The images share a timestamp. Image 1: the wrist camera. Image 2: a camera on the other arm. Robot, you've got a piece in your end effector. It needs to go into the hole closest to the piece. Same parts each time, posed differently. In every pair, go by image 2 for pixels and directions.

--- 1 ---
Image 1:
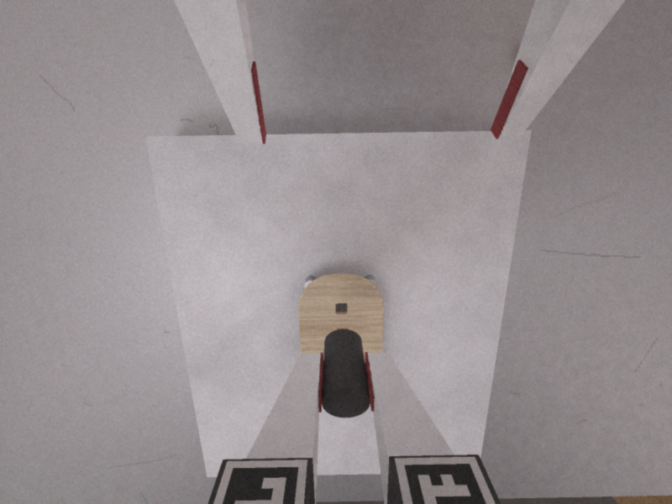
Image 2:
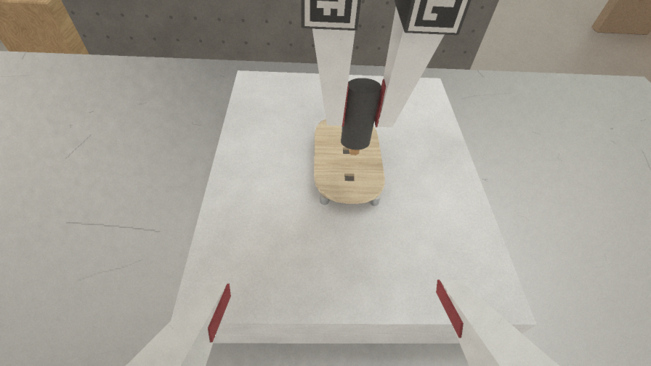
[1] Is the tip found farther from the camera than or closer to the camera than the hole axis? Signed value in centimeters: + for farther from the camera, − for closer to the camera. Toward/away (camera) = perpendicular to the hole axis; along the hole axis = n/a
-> 0.00
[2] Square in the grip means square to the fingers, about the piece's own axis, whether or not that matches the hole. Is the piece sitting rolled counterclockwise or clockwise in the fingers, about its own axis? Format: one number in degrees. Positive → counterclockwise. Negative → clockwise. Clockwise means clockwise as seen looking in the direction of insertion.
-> 0
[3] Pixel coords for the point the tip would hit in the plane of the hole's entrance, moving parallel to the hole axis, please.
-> [349, 177]
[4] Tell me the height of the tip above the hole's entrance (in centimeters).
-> 1.74 cm

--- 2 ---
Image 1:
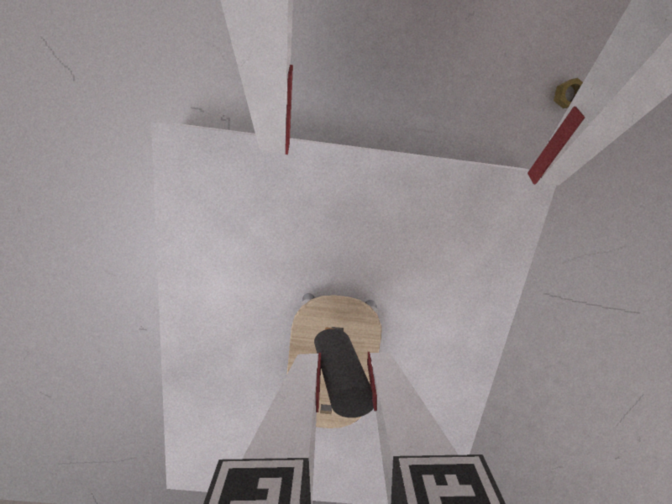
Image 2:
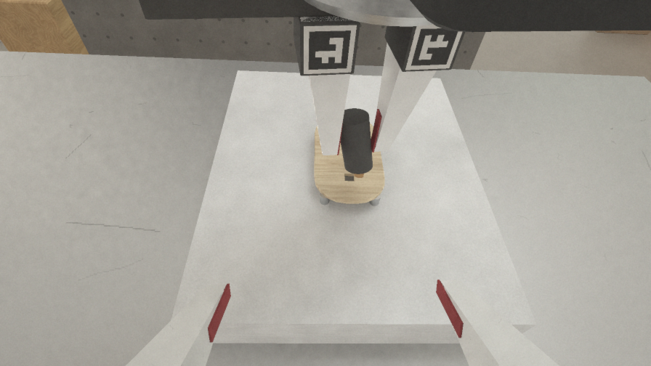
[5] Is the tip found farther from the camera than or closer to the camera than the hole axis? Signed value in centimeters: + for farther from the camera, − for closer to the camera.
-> -0.39
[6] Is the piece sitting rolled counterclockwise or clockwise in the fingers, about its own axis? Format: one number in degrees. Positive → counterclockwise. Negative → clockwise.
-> -20
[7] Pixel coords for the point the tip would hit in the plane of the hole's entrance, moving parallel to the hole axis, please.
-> [358, 184]
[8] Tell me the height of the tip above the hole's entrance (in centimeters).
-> 0.68 cm

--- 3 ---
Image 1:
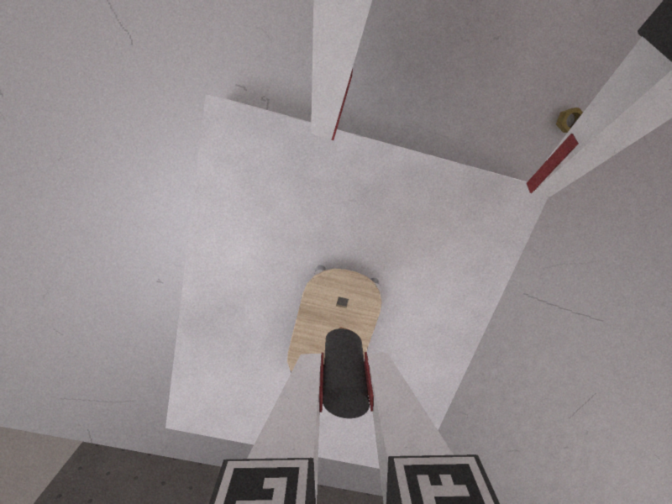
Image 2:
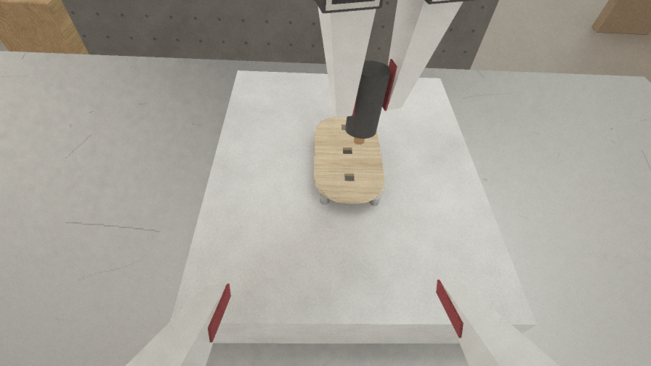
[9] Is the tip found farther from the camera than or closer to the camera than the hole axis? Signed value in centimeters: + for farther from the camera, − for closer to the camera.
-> -0.26
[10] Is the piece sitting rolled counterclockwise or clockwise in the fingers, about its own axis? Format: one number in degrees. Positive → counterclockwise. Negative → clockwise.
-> -20
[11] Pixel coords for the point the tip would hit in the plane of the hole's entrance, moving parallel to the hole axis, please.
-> [351, 181]
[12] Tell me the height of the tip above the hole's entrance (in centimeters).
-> 2.72 cm
